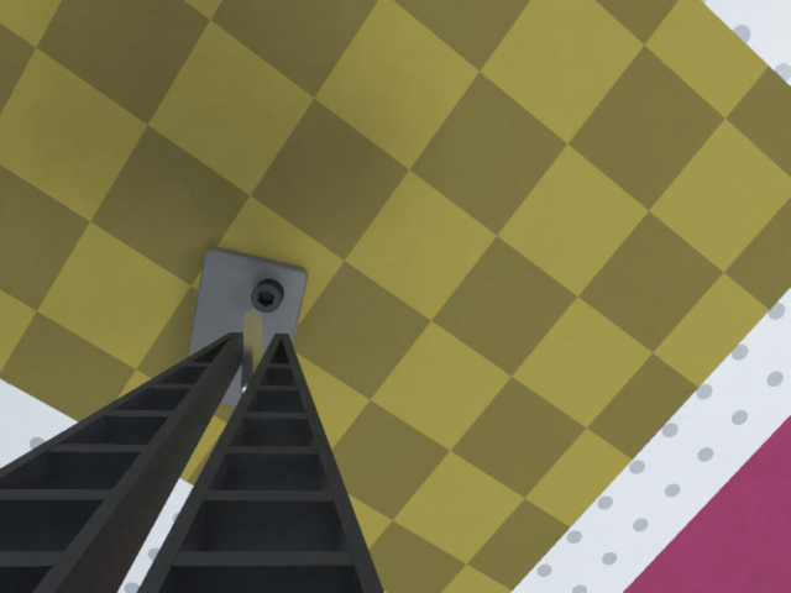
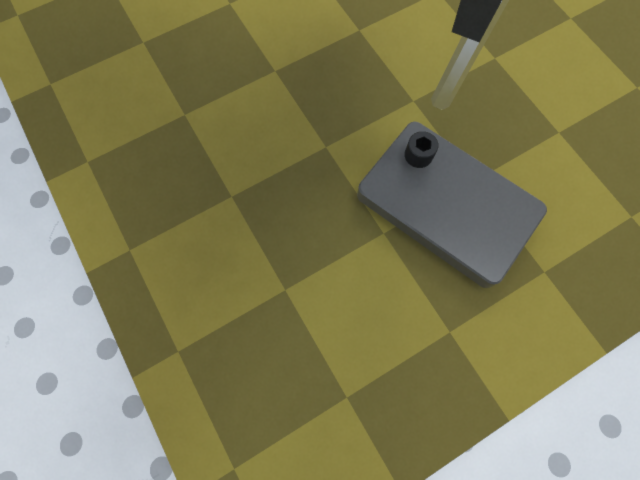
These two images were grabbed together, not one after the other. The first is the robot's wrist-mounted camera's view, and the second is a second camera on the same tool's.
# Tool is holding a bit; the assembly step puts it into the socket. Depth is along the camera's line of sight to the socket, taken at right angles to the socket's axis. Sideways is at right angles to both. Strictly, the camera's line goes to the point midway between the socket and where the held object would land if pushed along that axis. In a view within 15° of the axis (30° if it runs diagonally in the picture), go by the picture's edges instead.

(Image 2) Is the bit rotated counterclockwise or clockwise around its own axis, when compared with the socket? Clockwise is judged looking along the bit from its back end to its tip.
counterclockwise
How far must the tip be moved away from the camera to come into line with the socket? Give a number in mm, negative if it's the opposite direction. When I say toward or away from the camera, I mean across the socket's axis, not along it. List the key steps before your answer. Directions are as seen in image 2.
Image 2: tip at (439, 103), socket at (423, 144)
Image 1: tip at (252, 316), socket at (265, 298)
Let g be the gap along the axis, d the offset away from image 2's camera, and s the offset to the right in image 2
s ≈ -0.7 mm
In image 2 it looks 15.8 mm out along the axis: 0.54 g + 0.84 d = 15.8
In image 1 it looks 8.6 mm out along the axis: 0.32 g - 0.53 d + 0.79 s = 8.6
Solving: g = 28.9 mm, d = 0.2 mm
Answer: -0.2
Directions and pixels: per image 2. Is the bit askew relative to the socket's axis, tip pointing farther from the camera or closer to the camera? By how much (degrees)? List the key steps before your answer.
If it were straight, the bit would be seen about 38° from end-on
It's seen about 49° from end-on
Its back end leans 49 - 38 = 11° farther from the camera, so its tip points closer to the camera
Answer: 11 degrees closer
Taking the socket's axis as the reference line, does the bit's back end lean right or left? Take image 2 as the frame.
right
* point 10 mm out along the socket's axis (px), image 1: (261, 304)
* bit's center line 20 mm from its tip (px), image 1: (252, 337)
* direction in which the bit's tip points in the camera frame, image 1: [-0.24, -0.32, 0.92]
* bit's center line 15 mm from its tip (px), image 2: (456, 72)
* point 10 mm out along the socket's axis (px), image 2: (429, 131)
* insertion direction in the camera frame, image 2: [0.00, 0.30, 0.95]
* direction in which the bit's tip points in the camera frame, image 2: [-0.14, 0.44, 0.89]
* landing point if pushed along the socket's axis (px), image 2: (422, 143)
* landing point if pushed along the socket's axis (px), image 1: (266, 297)
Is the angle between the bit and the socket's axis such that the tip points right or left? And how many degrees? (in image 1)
11 degrees left
